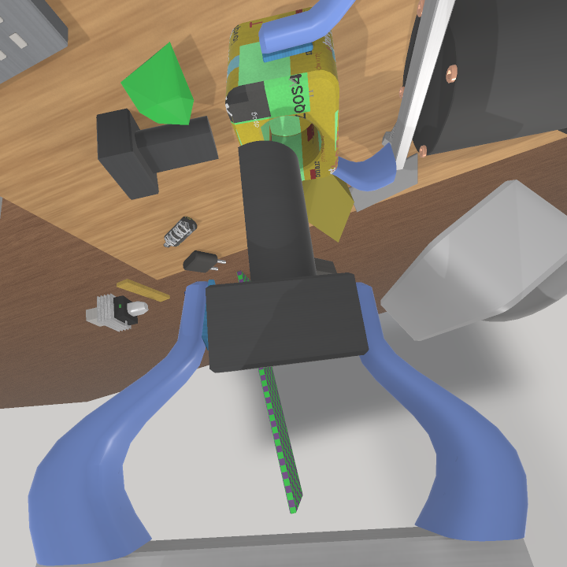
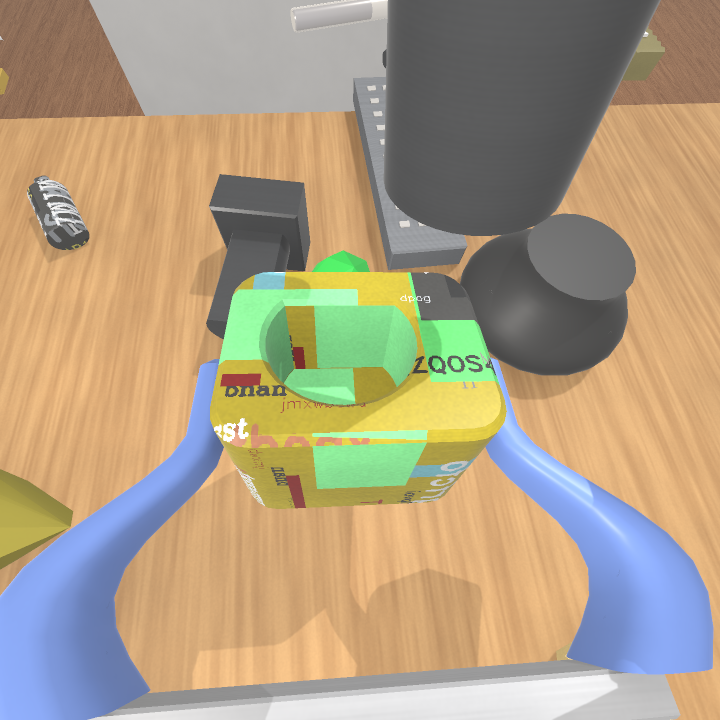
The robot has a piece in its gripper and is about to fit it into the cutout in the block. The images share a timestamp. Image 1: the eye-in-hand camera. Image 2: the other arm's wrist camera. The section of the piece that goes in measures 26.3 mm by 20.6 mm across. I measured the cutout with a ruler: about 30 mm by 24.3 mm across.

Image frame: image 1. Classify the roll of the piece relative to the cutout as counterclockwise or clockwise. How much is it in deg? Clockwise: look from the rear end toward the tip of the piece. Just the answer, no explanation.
Clockwise, 13.8 degrees
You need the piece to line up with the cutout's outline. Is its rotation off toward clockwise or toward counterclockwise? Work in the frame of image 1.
It's off toward clockwise.
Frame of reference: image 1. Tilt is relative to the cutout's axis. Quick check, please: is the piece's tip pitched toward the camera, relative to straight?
Yes
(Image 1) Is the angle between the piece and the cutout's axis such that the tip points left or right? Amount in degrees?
Left, 5.6 degrees
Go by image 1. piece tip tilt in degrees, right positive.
-5.6
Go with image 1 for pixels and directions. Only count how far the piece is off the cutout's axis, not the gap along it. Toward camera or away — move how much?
17.5 mm away from the camera.
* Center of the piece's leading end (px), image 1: (261, 169)
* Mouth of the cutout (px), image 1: (287, 148)
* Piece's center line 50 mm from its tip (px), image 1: (278, 308)
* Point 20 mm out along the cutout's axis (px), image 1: (288, 185)
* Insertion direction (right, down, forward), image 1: [-0.02, -0.94, 0.35]
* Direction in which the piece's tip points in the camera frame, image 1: [-0.12, -0.96, 0.26]
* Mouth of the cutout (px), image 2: (342, 335)
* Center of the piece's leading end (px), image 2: (471, 177)
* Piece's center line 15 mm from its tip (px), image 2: (501, 51)
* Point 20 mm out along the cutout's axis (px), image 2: (345, 249)
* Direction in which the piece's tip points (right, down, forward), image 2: [0.05, 0.52, 0.86]
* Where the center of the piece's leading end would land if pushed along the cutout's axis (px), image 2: (430, 309)
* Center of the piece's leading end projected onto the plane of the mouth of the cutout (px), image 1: (261, 112)
